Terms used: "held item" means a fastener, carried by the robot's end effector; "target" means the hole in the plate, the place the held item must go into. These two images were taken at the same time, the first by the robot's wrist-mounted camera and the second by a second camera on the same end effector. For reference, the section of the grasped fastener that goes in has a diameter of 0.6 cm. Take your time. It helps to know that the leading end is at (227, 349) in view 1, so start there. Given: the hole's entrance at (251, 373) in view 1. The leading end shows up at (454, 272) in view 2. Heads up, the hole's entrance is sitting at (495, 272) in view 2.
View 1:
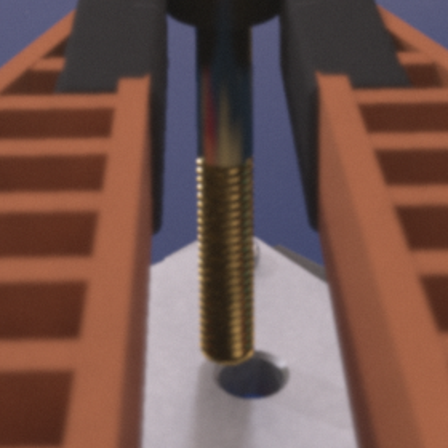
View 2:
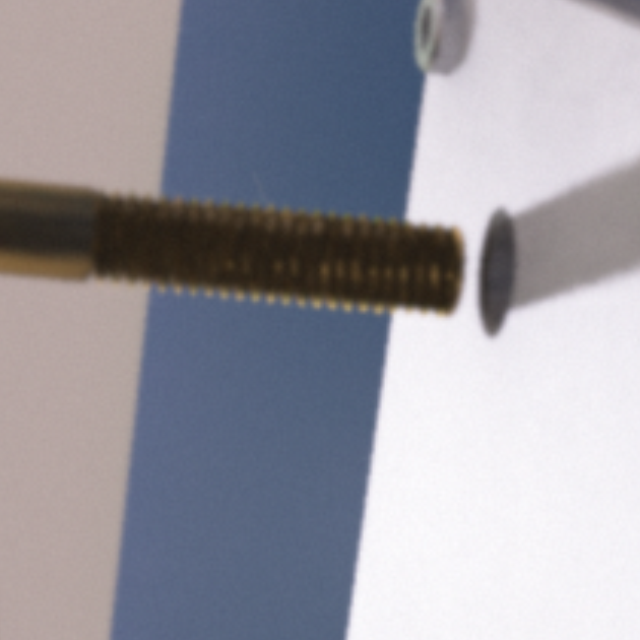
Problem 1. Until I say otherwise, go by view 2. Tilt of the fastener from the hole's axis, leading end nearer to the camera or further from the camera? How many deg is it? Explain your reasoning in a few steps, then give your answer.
If it were straight, the fastener would be seen about 75° from end-on
It's seen about 75° from end-on
Its tail end leans 75 - 75 = 0°
Final answer: 0°
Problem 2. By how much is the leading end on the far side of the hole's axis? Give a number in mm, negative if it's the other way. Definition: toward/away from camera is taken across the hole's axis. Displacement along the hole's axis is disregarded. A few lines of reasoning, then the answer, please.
View 2: leading end at (454, 272), hole at (495, 272)
View 1: leading end at (227, 349), hole at (251, 373)
Let g be the gap along the axis, d the offset away from view 2's camera, and s the offset downward in view 2
s ≈ 0.2 mm
In view 2 it looks 2.5 mm out along the axis: 0.96 g + 0.28 d = 2.5
In view 1 it looks -2.5 mm across the axis (right is positive): -0.79 d - 0.62 s = -2.5
Solving: g = 1.7 mm, d = 3.0 mm
Final answer: 3.0
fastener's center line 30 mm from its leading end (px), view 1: (224, 88)
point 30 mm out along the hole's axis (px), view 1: (249, 111)
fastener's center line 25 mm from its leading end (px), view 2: (53, 231)
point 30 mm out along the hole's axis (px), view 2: (3, 222)
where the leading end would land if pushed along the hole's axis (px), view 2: (481, 274)
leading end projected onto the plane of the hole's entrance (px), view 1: (227, 363)
